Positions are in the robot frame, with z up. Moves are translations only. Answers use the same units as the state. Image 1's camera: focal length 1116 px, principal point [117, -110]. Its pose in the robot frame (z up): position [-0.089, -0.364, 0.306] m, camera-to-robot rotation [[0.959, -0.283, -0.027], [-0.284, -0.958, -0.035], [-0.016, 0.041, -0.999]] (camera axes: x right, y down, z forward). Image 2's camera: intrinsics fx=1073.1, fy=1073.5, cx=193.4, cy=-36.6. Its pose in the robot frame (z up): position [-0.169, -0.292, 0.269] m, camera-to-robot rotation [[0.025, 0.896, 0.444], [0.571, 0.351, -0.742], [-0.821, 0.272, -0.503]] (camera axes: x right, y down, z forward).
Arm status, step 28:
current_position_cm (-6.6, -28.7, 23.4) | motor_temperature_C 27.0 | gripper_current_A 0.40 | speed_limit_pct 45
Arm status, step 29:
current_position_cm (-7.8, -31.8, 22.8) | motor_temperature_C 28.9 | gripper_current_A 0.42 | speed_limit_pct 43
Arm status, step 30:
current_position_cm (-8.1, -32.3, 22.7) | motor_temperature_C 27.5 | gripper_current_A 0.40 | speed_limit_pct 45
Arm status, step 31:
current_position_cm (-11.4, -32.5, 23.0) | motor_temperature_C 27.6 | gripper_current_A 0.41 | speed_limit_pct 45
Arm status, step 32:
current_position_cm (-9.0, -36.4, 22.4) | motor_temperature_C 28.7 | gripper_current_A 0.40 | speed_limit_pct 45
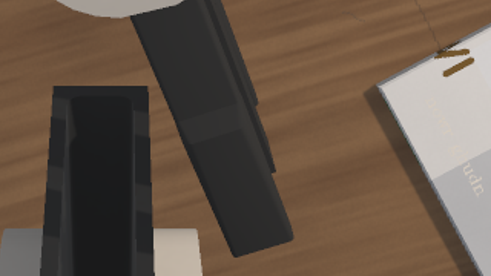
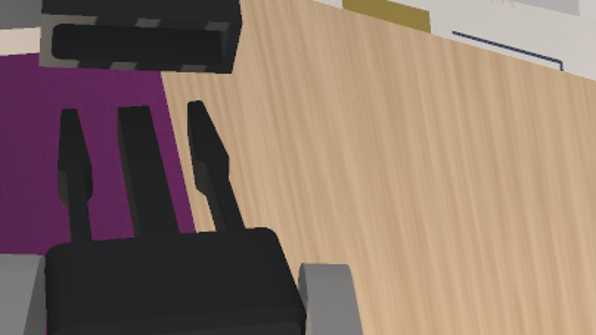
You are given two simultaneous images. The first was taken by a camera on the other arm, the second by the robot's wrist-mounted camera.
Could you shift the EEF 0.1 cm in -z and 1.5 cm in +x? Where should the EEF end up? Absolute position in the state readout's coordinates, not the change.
(-7.5, -36.4, 22.3)
